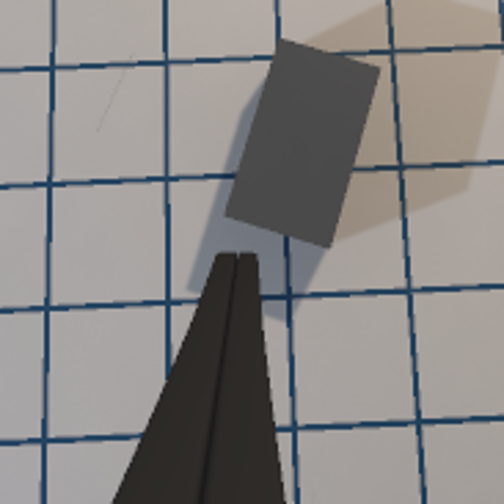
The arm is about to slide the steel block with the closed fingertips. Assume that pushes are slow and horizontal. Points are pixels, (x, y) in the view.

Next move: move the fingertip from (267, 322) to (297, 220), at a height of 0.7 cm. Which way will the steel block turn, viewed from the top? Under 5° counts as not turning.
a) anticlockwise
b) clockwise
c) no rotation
c
